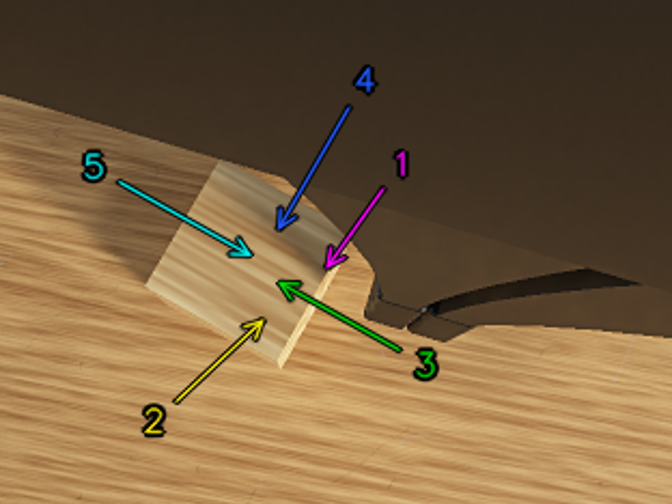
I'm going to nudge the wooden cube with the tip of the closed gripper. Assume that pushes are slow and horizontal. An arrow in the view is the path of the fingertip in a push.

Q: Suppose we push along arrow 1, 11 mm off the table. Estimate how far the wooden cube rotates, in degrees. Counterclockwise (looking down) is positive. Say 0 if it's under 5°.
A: -21
